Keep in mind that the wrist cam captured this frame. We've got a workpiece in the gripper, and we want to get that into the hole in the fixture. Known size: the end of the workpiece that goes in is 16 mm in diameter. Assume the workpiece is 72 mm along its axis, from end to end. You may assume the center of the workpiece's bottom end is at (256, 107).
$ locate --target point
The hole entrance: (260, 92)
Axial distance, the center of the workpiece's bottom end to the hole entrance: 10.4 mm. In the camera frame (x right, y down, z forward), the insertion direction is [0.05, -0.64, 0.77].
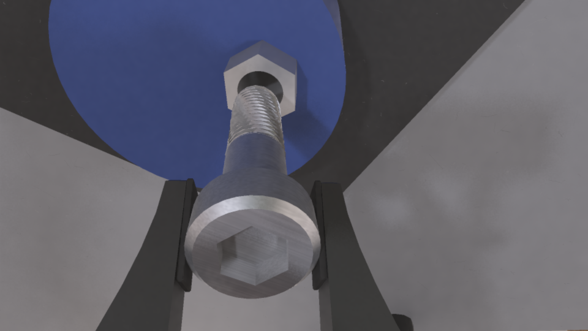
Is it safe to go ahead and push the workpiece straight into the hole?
Not yet. Tilt the workpiece's tail end 5° to the left and 11° further from the camera, pivoting on its leading end. Then push it straight in.

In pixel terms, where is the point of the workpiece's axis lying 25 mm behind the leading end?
(256, 139)

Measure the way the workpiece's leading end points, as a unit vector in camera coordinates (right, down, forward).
[-0.08, -0.50, 0.86]

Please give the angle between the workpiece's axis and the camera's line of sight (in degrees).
22

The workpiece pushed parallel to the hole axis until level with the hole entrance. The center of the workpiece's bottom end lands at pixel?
(260, 92)

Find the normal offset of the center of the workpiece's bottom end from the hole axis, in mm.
0.1
